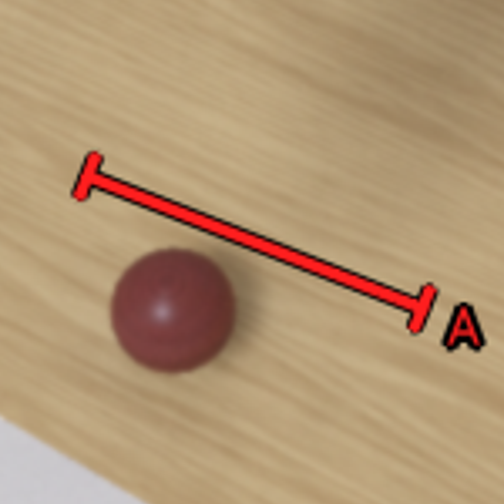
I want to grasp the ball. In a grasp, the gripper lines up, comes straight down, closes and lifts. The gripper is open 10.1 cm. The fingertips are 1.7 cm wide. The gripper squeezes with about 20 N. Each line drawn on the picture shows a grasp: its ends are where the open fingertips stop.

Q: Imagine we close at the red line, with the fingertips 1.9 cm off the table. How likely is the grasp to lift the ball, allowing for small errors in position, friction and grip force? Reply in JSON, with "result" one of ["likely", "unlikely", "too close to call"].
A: {"result": "unlikely"}
